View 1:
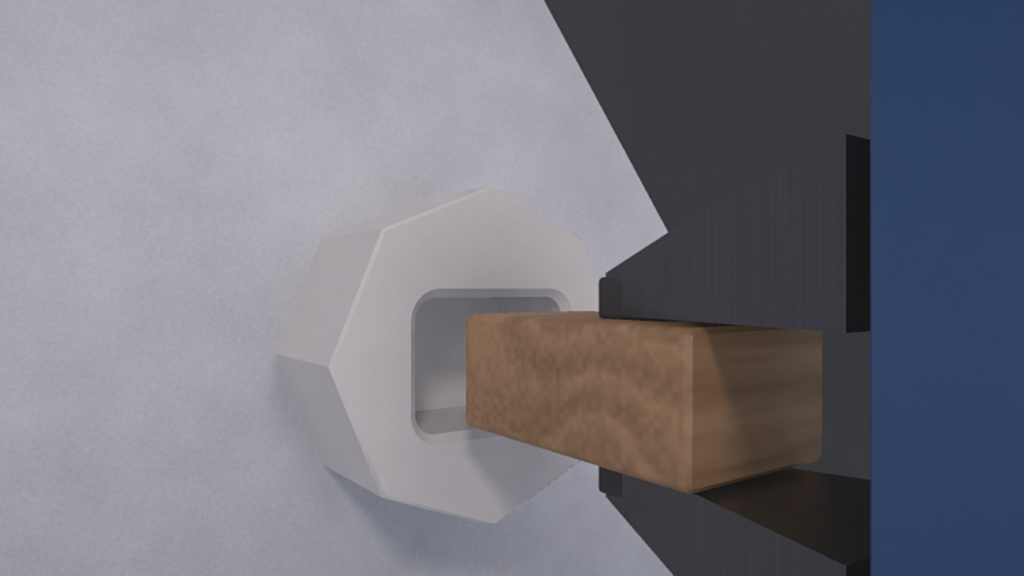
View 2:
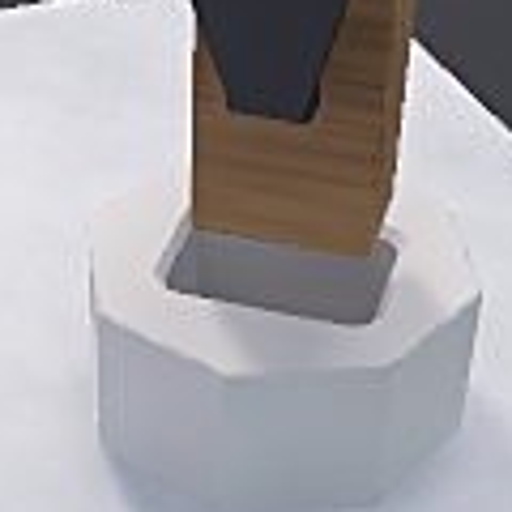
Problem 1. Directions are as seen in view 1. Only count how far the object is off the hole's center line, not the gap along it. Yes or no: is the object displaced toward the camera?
No
